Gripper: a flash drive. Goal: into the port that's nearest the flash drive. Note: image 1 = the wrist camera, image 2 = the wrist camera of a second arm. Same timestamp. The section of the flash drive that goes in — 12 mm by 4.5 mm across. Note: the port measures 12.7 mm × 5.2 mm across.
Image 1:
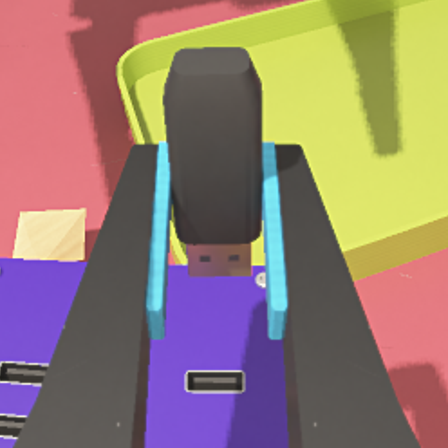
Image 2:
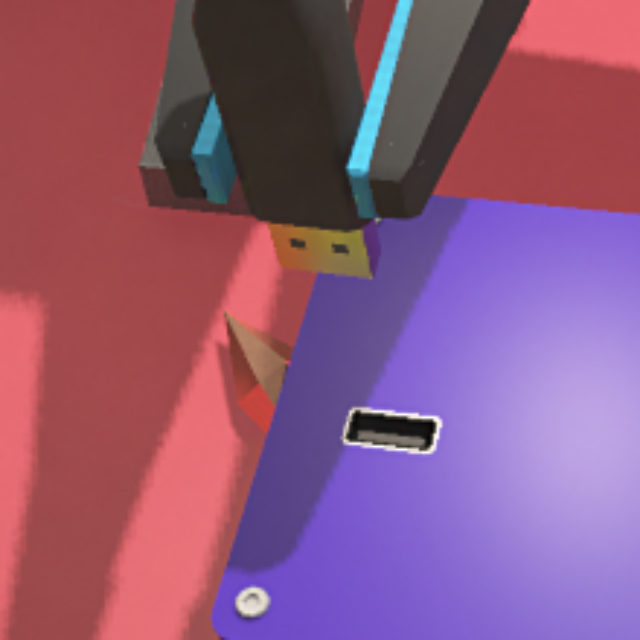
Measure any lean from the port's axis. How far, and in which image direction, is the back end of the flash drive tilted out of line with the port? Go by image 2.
2° to the right
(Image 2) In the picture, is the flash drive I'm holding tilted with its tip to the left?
Yes
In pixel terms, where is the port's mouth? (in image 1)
(215, 381)
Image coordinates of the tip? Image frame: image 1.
(220, 268)
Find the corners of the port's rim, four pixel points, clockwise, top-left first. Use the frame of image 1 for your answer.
(187, 371), (242, 372), (243, 391), (186, 390)
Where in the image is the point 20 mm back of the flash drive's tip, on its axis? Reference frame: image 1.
(217, 195)
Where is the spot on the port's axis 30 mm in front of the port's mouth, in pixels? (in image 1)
(216, 306)
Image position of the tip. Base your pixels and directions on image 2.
(330, 259)
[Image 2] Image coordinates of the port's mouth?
(391, 430)
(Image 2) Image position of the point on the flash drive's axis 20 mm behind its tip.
(304, 154)
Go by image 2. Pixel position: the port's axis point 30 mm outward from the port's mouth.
(353, 309)
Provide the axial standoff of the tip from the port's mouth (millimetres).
41.4
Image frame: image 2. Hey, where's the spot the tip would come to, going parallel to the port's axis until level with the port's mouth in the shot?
(386, 434)
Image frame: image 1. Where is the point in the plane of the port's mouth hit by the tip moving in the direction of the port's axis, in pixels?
(218, 379)
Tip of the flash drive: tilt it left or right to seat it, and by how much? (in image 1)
Left by 2°
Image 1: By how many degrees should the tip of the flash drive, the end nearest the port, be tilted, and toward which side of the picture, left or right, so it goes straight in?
2° to the left
